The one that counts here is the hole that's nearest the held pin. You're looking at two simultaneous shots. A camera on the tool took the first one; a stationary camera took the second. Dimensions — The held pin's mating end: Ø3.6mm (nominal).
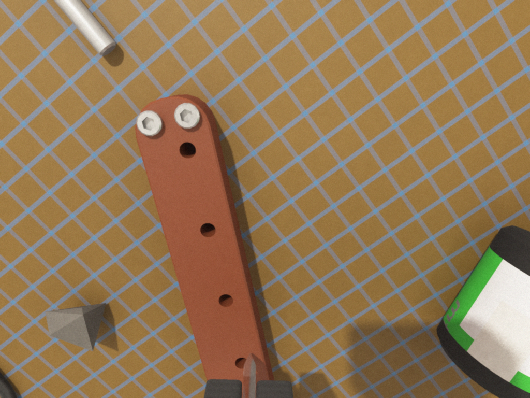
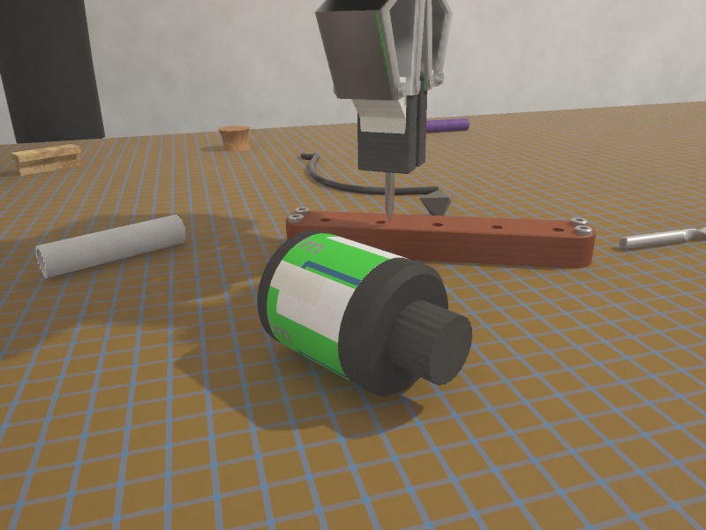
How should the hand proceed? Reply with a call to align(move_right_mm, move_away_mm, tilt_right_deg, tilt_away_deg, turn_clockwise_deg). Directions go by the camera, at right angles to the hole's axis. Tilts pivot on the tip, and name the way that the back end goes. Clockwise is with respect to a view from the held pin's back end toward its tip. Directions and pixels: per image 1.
align(-2.6, 5.0, 0, 0, 0)

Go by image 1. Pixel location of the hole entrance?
[241, 363]

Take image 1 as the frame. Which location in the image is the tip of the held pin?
[250, 353]

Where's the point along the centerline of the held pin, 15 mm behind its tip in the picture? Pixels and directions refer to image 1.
[249, 390]

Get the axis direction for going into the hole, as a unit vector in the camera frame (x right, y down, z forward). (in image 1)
[-0.01, -0.30, 0.95]

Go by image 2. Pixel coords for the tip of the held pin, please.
[389, 222]

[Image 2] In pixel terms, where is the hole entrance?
[380, 222]

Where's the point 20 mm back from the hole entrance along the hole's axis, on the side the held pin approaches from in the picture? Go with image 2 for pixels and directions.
[380, 174]

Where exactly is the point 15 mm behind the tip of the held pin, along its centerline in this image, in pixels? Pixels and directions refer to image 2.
[389, 186]

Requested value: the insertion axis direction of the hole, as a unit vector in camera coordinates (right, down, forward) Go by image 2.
[0.02, 0.92, 0.38]

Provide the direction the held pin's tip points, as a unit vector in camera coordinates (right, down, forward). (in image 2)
[0.02, 0.92, 0.38]

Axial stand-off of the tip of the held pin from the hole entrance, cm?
0.1 cm

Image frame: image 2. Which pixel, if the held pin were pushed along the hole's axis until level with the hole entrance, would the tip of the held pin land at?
[389, 225]

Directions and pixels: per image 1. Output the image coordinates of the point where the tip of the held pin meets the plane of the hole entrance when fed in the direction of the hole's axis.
[250, 350]

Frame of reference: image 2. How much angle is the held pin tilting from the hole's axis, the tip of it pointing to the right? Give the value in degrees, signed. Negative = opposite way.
0

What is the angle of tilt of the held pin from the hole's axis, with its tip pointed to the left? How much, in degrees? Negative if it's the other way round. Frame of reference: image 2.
0
